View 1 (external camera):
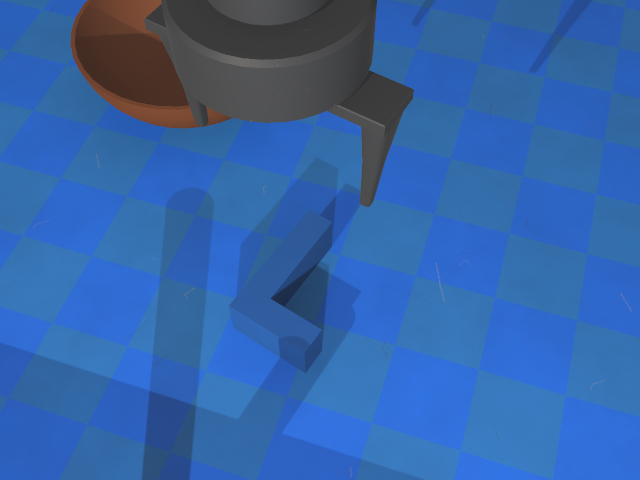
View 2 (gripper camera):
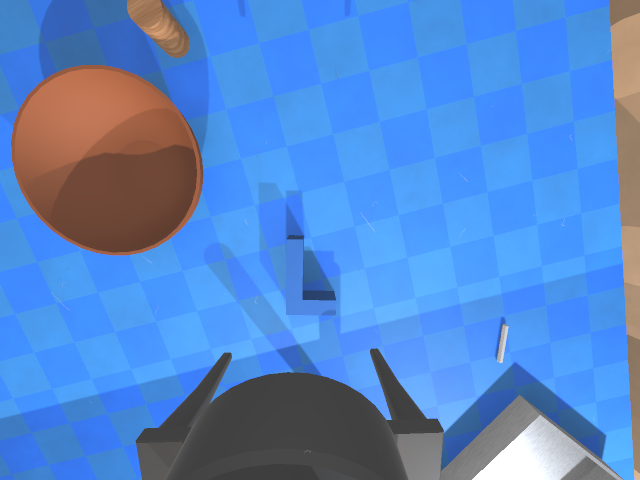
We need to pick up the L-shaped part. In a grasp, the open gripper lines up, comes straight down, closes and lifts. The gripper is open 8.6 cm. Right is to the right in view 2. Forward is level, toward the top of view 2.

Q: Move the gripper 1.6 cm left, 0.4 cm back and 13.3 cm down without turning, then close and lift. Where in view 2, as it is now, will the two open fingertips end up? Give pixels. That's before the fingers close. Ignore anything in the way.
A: (255, 286) and (331, 285)

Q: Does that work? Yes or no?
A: Yes
